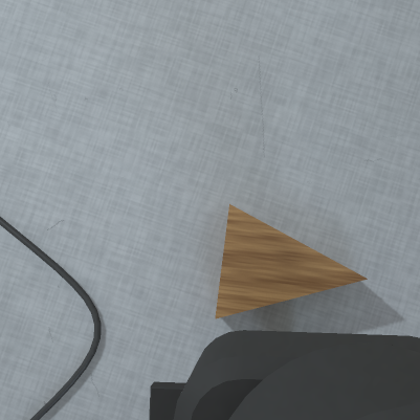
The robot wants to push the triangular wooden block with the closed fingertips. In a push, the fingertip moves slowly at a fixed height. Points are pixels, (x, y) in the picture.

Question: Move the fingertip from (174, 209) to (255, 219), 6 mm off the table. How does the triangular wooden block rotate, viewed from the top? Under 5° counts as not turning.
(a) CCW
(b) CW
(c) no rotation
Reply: b
